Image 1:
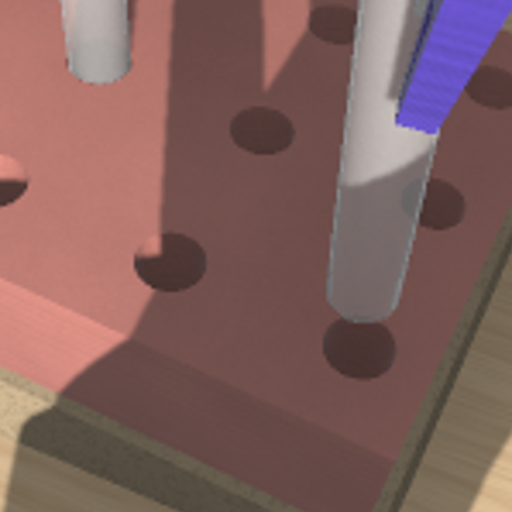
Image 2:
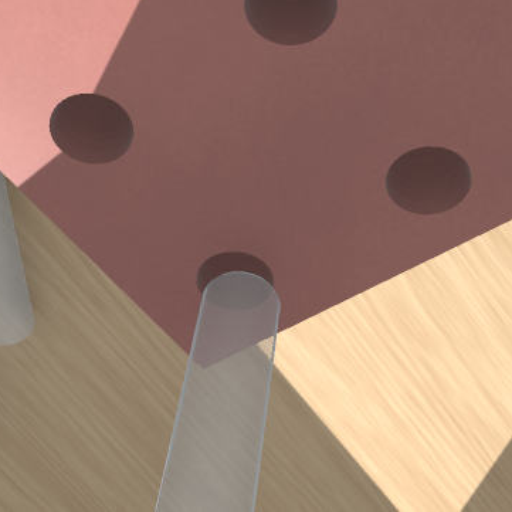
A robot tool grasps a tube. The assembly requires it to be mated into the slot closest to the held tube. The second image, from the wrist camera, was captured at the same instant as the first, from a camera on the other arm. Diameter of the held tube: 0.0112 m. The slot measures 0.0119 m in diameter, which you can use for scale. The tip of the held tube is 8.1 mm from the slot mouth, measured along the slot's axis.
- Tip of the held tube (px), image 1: (362, 295)
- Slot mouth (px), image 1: (359, 346)
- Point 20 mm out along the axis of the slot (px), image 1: (381, 273)
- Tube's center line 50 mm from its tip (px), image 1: (406, 46)
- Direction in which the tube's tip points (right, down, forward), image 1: [-0.06, 0.52, 0.85]
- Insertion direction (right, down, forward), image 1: [-0.12, 0.54, 0.83]
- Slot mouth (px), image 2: (235, 281)
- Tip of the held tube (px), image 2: (241, 298)
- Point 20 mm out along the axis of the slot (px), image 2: (227, 380)
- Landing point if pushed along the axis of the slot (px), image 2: (244, 261)
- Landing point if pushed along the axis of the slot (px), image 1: (354, 323)
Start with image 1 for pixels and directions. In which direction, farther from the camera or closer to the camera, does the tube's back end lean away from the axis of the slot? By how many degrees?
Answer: Closer, 2.6°
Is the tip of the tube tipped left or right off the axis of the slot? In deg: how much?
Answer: Right, 3.2°
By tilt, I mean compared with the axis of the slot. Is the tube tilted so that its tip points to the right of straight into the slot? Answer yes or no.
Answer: yes
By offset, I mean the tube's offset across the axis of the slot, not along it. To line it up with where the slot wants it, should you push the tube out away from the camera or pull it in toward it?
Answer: Pull in
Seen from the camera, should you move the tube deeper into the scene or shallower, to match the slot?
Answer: Shallower
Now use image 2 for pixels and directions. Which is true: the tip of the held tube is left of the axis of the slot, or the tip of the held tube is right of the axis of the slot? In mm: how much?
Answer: Right, 1.2 mm
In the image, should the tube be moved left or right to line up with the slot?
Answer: Left
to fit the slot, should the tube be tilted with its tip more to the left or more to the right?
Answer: left
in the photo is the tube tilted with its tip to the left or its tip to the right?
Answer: right
